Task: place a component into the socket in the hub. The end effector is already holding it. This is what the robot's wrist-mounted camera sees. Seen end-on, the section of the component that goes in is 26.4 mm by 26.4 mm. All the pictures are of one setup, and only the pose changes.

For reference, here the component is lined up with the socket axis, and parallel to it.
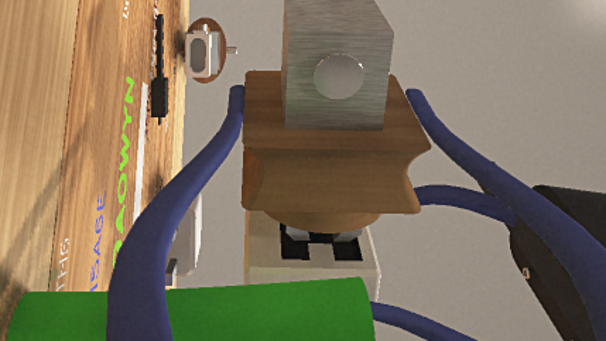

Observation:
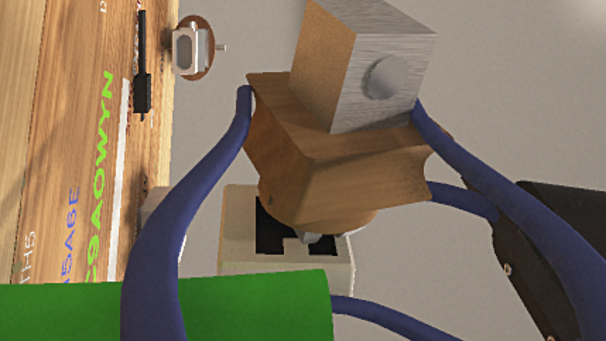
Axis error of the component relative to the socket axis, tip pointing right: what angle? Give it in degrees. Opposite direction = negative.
-9
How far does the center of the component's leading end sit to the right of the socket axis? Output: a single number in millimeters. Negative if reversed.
+7
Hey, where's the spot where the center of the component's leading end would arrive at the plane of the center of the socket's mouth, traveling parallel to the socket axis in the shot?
[312, 224]

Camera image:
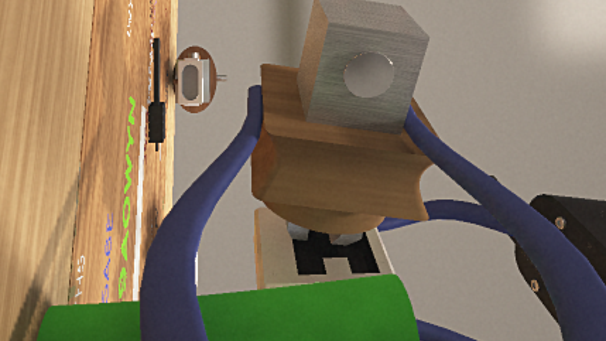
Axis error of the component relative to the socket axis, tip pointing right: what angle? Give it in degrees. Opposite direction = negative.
-9
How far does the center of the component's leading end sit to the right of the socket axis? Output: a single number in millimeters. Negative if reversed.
-6
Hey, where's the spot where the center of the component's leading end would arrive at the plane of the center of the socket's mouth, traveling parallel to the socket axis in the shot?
[314, 239]

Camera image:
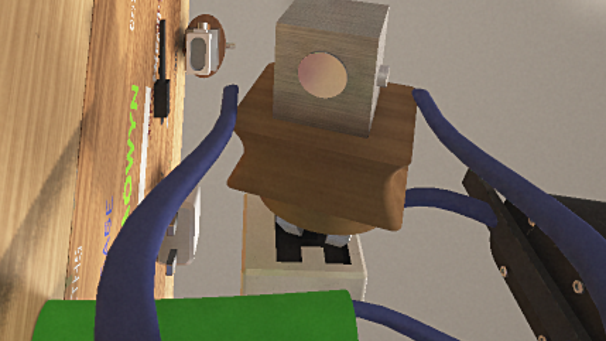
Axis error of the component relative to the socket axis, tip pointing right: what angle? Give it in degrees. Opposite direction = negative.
+1
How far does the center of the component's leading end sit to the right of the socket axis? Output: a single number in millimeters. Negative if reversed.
+3
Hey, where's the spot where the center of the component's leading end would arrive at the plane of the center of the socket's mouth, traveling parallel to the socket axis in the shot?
[315, 253]

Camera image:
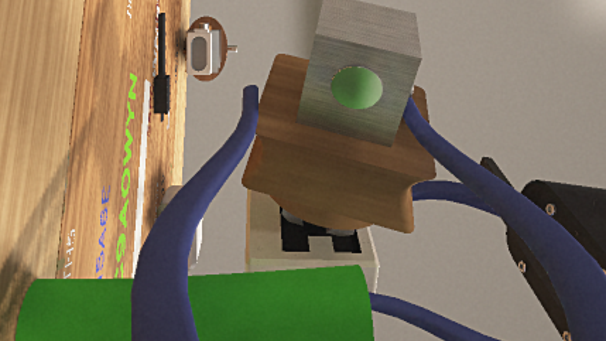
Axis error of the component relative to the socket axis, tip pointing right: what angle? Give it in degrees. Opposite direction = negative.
-8
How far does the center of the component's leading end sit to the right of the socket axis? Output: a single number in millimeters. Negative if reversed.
0
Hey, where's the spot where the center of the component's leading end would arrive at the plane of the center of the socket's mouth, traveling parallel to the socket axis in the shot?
[316, 218]

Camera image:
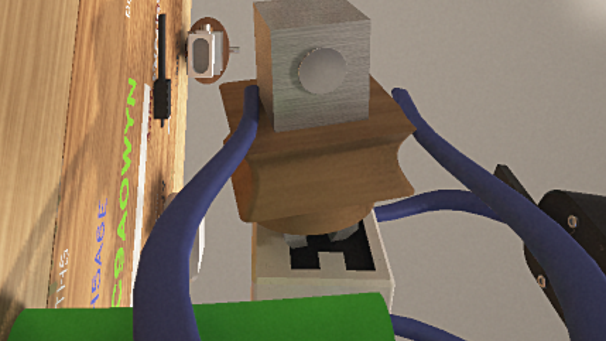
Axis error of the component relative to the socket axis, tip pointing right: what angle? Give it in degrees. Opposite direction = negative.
+4
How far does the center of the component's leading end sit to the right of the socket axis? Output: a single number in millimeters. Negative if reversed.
-6
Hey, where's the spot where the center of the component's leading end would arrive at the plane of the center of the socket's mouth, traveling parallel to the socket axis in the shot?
[311, 227]

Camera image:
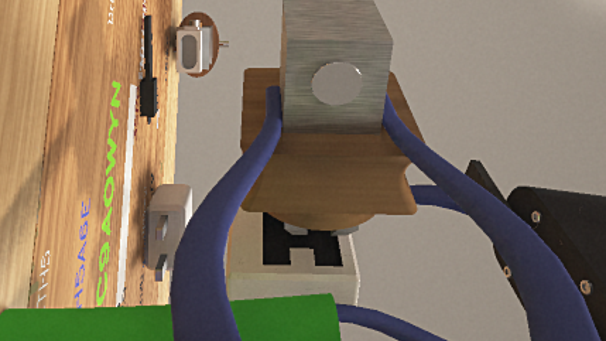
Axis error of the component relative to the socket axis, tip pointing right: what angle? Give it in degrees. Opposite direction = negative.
0
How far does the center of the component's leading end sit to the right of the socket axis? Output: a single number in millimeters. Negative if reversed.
+6
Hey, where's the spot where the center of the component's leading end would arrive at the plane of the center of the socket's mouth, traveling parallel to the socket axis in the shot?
[315, 229]

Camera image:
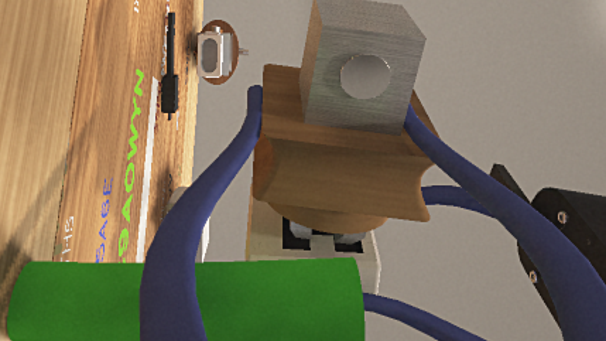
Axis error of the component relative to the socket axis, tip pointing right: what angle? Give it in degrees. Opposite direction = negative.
-6
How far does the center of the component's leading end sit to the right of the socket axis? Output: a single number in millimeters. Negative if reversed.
0
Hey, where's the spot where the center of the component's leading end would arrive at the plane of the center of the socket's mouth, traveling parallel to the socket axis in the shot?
[320, 227]
